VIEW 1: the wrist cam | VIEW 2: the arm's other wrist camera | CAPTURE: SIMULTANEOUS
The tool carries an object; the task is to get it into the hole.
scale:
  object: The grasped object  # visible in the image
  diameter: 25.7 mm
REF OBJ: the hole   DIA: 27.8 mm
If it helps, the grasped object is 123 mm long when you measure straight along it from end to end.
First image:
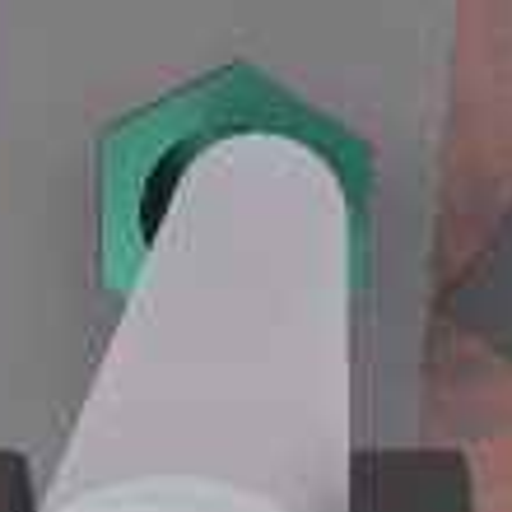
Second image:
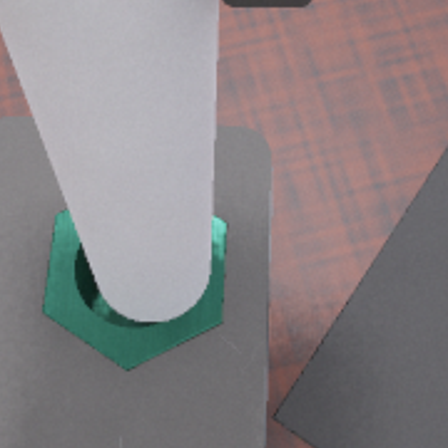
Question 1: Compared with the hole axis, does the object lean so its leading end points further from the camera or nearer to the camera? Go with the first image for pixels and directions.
Further
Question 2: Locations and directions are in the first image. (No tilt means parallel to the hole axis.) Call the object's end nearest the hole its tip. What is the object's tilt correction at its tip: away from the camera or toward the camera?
The tip needs 3° toward the camera.
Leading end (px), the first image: (259, 221)
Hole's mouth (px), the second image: (136, 266)
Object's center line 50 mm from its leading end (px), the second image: (137, 171)
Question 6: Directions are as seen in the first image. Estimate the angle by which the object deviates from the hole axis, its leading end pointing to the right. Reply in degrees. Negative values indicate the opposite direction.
0
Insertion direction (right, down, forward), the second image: [0.02, 0.40, 0.91]
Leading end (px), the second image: (152, 265)
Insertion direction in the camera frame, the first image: [0.02, -0.46, 0.89]
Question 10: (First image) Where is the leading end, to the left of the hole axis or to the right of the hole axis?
Right
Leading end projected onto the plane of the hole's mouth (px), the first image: (259, 220)
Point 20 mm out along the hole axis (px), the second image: (127, 238)
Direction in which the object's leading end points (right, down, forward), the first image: [0.00, -0.42, 0.91]
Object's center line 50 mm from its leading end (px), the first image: (238, 328)
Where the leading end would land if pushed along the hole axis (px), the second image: (153, 266)
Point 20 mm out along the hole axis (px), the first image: (222, 262)
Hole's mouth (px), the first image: (234, 219)
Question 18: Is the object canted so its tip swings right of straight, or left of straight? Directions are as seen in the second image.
Left
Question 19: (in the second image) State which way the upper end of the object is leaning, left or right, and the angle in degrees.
Right, 2 degrees
